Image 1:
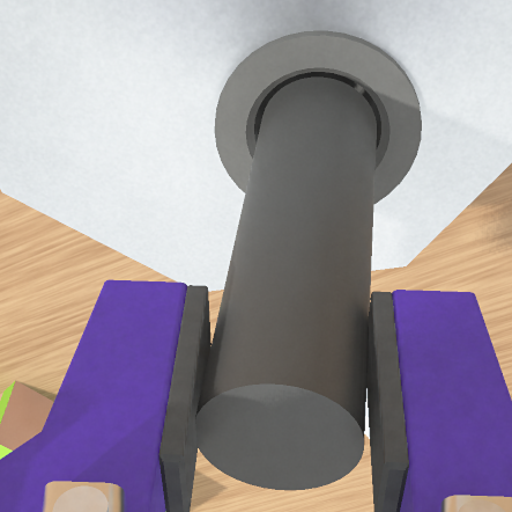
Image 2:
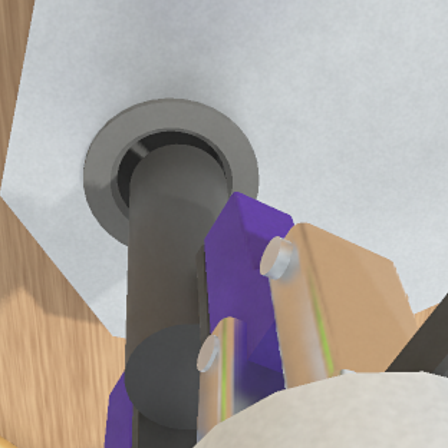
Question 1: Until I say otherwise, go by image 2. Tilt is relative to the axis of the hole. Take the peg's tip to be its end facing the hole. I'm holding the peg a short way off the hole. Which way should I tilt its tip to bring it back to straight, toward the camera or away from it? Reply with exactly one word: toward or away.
toward
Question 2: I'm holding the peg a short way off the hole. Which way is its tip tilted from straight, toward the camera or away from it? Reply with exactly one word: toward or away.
away
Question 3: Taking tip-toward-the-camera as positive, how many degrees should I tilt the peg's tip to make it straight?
4 degrees
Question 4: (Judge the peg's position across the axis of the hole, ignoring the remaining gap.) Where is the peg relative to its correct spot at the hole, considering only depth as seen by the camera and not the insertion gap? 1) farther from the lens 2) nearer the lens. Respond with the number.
1
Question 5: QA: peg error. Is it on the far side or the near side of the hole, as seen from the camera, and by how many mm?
Far side, 0.8 mm
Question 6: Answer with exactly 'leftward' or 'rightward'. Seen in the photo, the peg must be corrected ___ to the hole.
leftward
